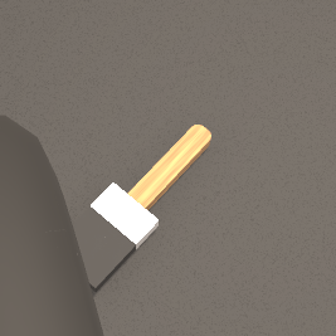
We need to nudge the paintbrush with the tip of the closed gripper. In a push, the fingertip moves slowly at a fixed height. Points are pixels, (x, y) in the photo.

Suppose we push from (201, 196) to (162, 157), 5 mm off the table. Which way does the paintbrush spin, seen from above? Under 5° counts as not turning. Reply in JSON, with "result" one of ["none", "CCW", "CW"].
{"result": "CCW"}
